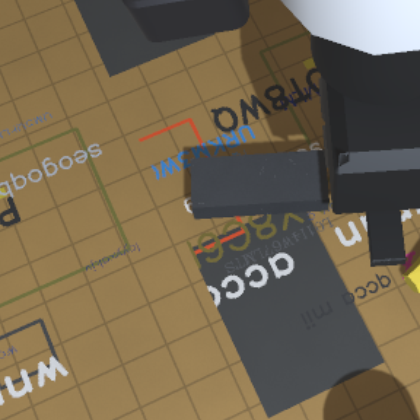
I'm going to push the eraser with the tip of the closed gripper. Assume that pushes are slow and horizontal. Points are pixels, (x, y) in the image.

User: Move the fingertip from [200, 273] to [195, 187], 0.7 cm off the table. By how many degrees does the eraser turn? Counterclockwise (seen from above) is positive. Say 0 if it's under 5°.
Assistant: -30
